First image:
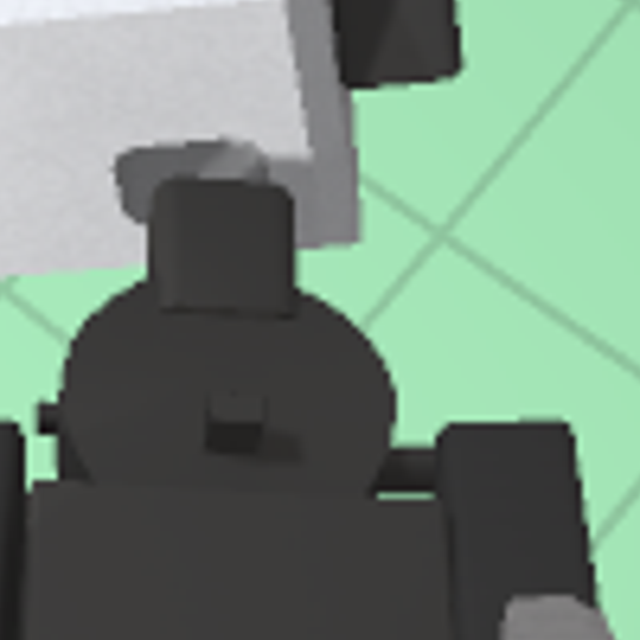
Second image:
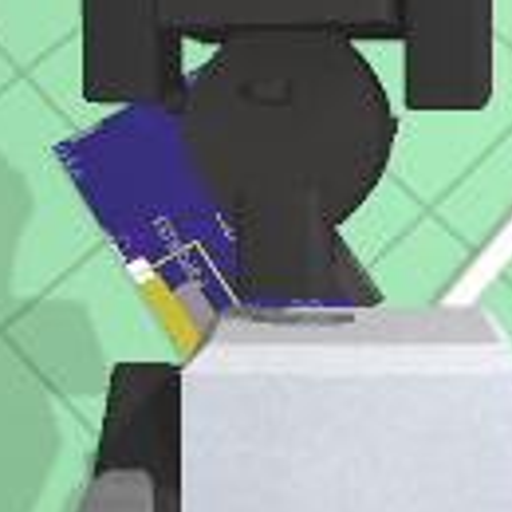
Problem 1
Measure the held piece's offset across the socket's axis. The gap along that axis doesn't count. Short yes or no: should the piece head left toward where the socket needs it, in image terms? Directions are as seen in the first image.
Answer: Yes
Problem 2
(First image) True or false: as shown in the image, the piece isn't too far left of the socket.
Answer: True
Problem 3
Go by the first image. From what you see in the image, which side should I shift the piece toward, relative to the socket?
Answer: The left
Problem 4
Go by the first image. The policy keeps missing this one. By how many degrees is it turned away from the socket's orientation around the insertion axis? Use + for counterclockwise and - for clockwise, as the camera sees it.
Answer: -14.9°
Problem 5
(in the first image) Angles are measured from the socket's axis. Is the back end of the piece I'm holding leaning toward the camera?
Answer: No.
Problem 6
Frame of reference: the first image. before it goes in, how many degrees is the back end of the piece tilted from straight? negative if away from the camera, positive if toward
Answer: -6.6°
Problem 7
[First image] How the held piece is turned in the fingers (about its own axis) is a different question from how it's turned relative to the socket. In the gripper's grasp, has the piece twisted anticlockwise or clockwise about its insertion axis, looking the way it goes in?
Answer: Clockwise
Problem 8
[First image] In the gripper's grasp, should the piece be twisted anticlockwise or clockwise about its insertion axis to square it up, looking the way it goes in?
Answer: Anticlockwise
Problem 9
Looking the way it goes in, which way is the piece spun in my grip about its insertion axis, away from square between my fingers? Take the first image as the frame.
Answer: Clockwise
